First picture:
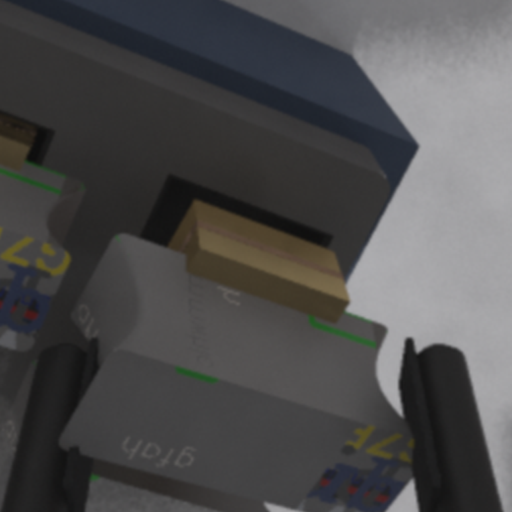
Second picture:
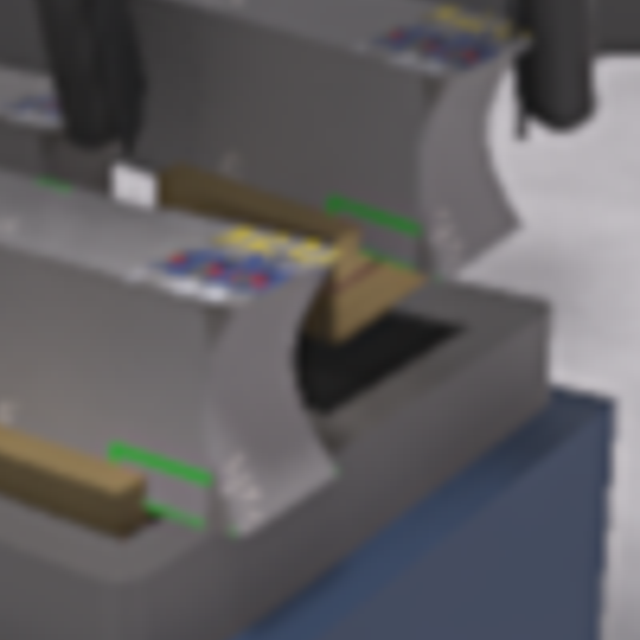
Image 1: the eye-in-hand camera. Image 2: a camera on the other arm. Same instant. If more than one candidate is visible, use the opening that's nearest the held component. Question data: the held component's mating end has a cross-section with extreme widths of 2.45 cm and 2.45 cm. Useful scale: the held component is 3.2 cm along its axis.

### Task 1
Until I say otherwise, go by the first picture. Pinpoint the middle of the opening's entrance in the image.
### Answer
(216, 280)

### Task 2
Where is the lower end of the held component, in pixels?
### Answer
(228, 281)

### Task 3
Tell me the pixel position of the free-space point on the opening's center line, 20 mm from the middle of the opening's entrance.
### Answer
(223, 352)

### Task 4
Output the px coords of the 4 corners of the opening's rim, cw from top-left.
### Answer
(171, 180), (326, 238), (256, 372), (106, 322)

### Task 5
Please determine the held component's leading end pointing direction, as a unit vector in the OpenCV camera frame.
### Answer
[-0.12, -0.43, 0.90]

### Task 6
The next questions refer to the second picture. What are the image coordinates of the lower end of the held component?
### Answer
(310, 271)

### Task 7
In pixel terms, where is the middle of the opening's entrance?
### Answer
(289, 339)

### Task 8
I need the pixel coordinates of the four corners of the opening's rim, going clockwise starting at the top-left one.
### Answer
(114, 350), (260, 279), (459, 327), (325, 410)

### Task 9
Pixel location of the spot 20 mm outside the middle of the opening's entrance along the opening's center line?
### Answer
(290, 168)

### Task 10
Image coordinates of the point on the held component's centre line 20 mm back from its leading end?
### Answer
(313, 108)

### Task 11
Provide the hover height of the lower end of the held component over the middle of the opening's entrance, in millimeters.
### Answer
7

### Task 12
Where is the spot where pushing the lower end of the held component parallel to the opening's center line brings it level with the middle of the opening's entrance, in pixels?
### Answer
(310, 327)

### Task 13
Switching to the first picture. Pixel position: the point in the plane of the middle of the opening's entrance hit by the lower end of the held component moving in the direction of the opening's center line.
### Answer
(225, 259)

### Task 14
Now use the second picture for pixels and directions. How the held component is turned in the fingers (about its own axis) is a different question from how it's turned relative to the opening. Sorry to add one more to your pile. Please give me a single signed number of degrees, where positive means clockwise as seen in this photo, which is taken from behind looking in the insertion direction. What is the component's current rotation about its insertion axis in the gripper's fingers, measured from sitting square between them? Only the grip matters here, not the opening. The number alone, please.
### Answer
28

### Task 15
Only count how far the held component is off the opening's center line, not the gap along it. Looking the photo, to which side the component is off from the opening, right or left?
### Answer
Right

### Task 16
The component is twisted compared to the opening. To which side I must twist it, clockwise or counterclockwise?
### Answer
Counterclockwise

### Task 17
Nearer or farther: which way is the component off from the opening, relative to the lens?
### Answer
Farther

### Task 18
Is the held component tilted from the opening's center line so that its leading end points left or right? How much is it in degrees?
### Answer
0°

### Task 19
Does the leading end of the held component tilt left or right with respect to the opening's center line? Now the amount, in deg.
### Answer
0°

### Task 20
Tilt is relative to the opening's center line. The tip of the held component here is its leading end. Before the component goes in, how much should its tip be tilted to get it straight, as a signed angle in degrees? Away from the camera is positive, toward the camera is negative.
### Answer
-8°
